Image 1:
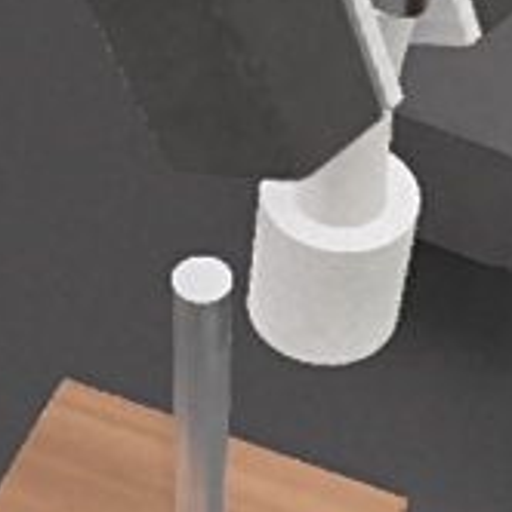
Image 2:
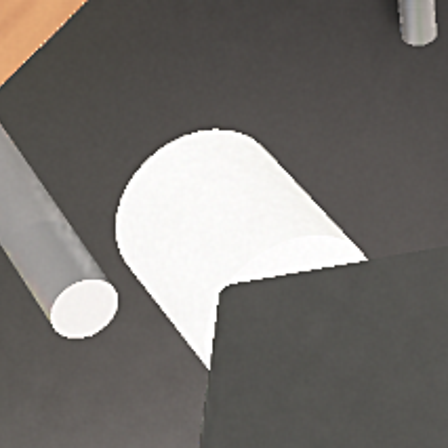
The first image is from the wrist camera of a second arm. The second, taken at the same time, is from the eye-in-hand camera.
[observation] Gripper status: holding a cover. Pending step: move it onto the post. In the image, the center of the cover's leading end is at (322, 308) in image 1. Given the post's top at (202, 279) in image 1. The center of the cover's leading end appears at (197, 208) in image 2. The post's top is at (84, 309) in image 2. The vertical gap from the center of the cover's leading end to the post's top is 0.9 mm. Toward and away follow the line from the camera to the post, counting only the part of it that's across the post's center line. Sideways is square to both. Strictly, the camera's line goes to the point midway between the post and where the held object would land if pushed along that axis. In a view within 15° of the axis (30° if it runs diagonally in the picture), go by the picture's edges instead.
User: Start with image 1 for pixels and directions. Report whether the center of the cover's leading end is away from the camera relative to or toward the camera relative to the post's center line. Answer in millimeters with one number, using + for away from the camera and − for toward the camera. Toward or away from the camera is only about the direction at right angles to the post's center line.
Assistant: -3
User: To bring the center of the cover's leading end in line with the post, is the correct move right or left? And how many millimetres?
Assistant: 10 mm left
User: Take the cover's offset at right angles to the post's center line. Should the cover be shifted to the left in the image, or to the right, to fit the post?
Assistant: It should be shifted to the left.
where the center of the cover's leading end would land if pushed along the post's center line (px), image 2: (191, 201)
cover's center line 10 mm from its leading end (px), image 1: (334, 227)
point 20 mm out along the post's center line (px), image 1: (202, 112)
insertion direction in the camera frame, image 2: [-0.49, -0.65, 0.58]
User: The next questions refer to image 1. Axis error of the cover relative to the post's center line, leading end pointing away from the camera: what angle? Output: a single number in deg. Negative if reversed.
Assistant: -1
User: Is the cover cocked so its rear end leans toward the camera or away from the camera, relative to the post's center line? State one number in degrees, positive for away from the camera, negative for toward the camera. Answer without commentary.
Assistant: 1
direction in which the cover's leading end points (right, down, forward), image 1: [-0.05, 0.64, 0.77]
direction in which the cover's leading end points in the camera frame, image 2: [-0.50, -0.61, 0.61]
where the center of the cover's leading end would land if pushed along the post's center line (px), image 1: (321, 315)
